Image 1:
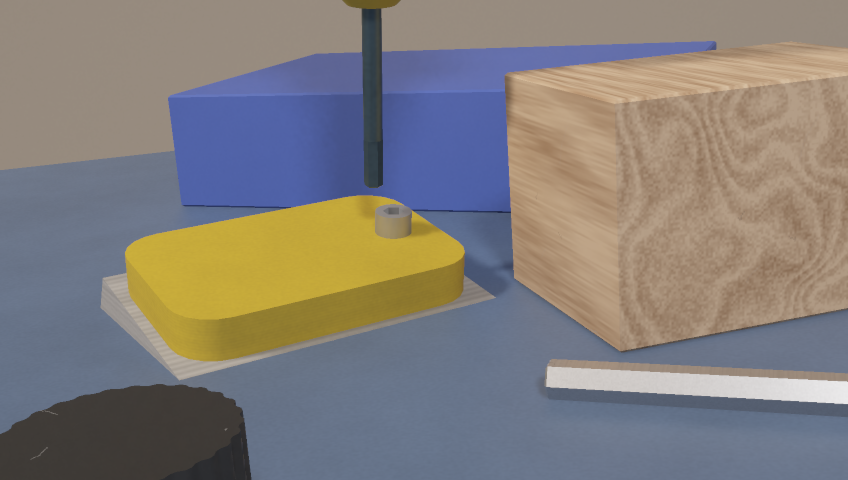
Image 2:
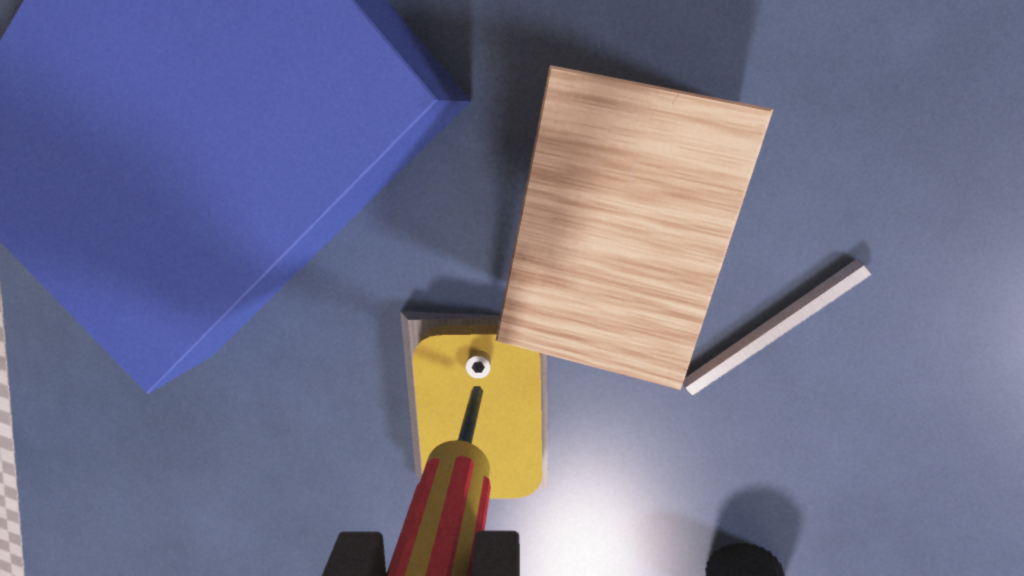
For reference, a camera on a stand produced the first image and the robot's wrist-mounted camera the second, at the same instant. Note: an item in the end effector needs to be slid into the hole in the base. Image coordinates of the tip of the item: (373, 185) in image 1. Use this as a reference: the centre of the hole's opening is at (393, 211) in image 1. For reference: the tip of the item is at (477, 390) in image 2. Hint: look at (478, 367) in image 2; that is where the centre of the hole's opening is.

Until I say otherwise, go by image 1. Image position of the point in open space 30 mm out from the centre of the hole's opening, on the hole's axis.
(395, 72)
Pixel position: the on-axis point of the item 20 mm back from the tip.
(372, 91)
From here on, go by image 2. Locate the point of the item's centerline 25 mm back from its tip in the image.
(466, 434)
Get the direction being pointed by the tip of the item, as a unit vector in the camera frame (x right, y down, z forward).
[0.06, -0.30, 0.95]
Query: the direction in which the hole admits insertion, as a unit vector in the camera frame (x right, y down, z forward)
[0.03, -0.30, 0.95]
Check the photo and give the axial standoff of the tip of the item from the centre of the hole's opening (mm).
6.7
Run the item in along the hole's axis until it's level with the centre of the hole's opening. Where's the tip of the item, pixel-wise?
(479, 380)
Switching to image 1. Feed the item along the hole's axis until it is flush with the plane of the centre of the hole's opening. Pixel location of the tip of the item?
(373, 215)
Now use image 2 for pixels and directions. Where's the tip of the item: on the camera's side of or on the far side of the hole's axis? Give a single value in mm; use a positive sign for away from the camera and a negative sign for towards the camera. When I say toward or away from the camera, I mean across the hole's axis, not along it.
+4.7
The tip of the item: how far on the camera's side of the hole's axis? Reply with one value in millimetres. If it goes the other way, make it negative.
-4.7
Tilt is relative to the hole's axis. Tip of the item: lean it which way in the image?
Left
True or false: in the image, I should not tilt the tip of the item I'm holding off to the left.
False
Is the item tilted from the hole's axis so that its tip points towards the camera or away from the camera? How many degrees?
0°
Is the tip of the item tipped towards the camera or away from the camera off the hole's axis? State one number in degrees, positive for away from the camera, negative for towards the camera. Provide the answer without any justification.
0
